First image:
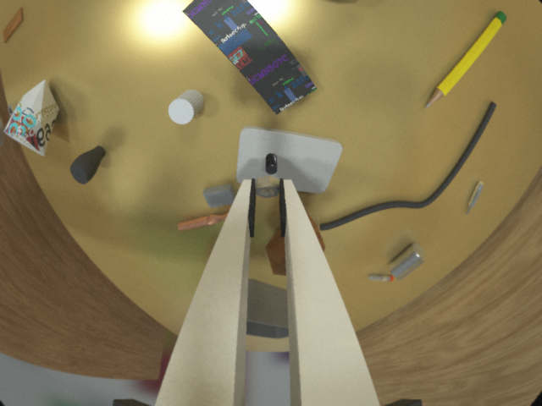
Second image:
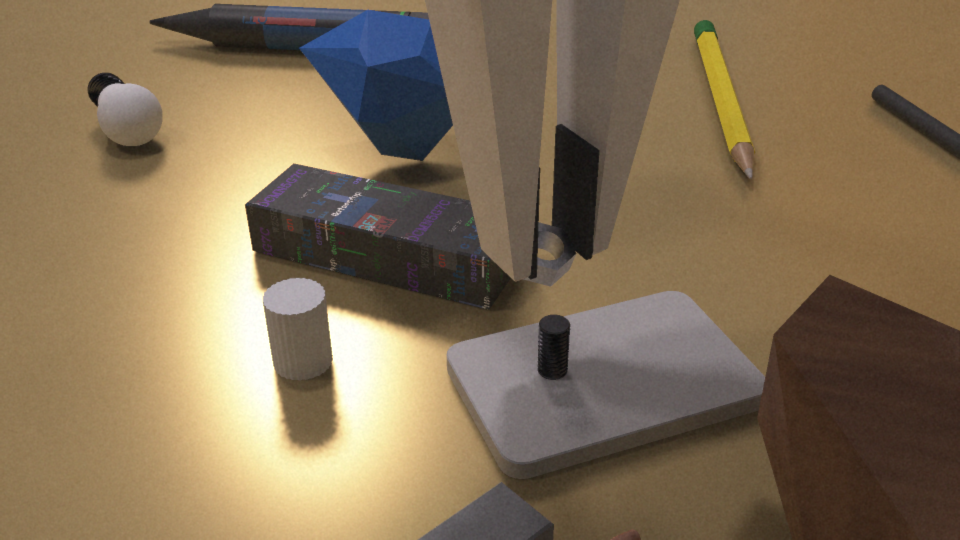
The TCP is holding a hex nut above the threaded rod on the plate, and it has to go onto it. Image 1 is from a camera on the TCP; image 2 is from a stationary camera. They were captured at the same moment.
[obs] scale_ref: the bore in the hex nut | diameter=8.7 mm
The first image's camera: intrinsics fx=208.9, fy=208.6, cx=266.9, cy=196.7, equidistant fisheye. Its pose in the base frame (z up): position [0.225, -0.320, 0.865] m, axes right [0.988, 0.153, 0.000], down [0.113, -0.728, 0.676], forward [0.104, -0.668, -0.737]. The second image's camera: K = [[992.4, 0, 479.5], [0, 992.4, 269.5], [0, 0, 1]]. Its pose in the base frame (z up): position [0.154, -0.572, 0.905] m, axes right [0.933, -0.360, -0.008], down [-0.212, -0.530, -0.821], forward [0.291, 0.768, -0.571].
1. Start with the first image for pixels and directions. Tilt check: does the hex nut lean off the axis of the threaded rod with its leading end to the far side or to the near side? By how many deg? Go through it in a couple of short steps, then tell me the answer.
If it were straight, the hex nut would be seen about 38° from end-on
It's seen about 60° from end-on
Its back end leans 60 - 38 = 22° to the far side, so its leading end points to the near side
Answer: 22° to the near side
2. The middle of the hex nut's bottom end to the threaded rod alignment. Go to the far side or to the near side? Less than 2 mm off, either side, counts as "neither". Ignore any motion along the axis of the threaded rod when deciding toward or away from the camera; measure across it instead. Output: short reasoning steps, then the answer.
The first image: leading end at (267, 181), threaded rod at (271, 169)
The second image: leading end at (539, 262), threaded rod at (554, 323)
Let g be the gap along the axis, d the offset away from the first image's camera, and s the offset to the right in the first image
s ≈ -2.6 mm
In the first image it looks 6.8 mm out along the axis: 0.57 g + 0.82 d + 0.01 s = 6.8
In the second image it looks 14.3 mm out along the axis: 0.79 g - 0.5 d + 0.36 s = 14.3
Solving: g = 17.1 mm, d = -3.5 mm
Answer: Far side
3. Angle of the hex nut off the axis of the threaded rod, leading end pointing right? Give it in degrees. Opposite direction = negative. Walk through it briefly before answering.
Leading end at (267, 181)
10 mm back along its center line: (267, 197)
If it were straight, that would be at (267, 193)
The difference has a component of 0.1 px right
At about 1.84 px/mm, that's 0.1 / 1.84 = 0.1 mm
Its back end leans asin(0.1 / 10) = 1° that way, so its leading end points left
Answer: -1
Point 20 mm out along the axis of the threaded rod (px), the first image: (272, 190)
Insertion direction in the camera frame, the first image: [0.00, -0.68, 0.74]
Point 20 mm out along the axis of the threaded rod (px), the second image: (557, 256)
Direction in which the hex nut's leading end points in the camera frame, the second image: [-0.18, 0.59, 0.79]
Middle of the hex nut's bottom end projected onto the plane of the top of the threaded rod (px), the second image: (537, 319)
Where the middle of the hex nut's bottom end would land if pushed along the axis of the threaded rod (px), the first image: (267, 165)
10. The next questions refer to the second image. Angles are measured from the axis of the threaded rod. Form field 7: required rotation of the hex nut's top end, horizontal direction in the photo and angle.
Left, 12°
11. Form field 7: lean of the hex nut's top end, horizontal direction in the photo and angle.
Right, 12°
